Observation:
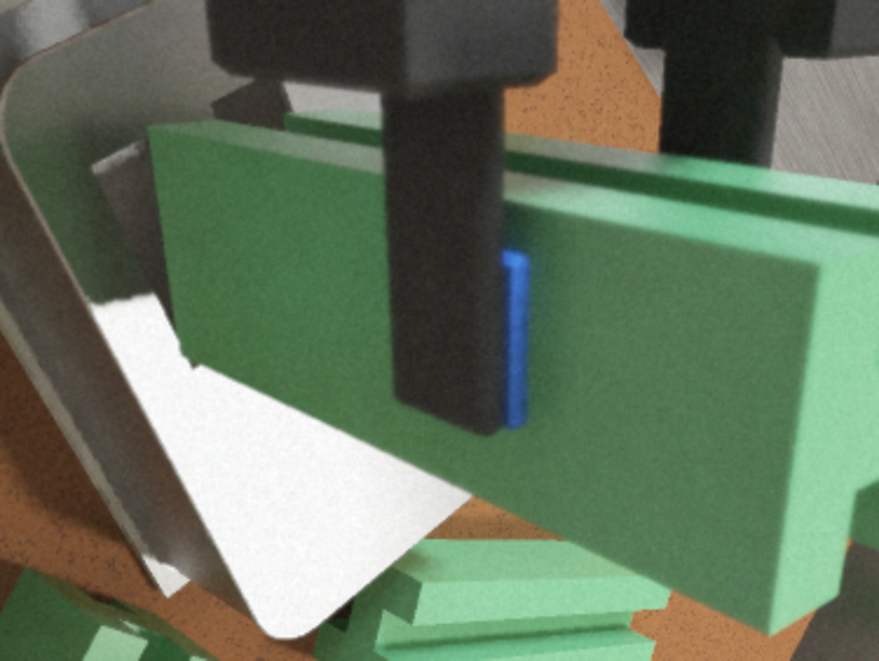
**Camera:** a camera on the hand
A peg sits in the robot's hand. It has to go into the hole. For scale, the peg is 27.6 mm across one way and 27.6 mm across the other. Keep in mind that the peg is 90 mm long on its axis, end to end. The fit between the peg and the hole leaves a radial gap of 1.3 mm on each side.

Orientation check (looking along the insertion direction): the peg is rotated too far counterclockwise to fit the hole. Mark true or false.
False

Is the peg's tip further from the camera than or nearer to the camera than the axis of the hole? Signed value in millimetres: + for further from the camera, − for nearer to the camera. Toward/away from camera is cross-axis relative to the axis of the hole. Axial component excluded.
-2.8

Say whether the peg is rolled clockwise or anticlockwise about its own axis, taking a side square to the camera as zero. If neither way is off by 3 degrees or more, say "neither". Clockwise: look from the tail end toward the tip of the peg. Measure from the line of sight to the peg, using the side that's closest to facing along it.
Anticlockwise

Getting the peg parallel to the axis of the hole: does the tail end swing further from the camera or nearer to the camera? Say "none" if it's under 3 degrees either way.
none

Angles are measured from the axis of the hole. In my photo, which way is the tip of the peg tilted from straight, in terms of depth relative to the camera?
Away from the camera

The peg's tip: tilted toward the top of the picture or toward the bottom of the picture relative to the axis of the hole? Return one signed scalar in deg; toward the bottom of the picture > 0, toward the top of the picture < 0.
-1

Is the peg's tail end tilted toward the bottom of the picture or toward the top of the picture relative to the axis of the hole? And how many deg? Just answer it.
1 degree down
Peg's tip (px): (261, 230)
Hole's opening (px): (234, 222)
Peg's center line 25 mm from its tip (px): (378, 265)
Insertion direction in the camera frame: [-0.70, -0.33, 0.64]
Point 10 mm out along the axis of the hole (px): (275, 233)
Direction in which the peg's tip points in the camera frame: [-0.67, -0.35, 0.65]
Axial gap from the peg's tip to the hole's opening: 10.9 mm
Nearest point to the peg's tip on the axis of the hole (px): (279, 234)
